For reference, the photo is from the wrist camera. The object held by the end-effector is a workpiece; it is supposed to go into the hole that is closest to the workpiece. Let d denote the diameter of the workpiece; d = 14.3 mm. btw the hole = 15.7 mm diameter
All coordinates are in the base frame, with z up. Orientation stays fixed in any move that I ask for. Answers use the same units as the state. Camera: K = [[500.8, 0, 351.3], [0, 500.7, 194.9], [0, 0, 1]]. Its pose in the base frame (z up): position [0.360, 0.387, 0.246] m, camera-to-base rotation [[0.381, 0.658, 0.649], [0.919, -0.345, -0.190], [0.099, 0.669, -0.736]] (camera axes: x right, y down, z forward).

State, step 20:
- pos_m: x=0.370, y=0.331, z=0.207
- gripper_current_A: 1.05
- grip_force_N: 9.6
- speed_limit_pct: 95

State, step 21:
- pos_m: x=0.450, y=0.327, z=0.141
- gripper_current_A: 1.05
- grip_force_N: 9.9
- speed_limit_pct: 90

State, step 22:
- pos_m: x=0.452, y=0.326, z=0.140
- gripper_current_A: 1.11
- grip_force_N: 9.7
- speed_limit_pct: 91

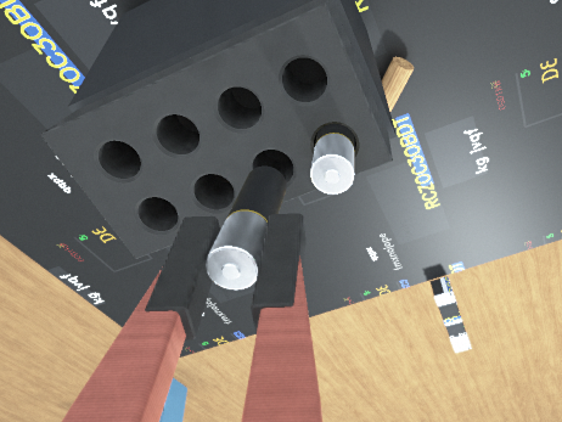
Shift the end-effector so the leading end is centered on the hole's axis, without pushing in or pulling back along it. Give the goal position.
x=0.453, y=0.326, z=0.140

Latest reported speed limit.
91%

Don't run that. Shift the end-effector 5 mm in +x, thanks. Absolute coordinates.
x=0.457, y=0.326, z=0.140
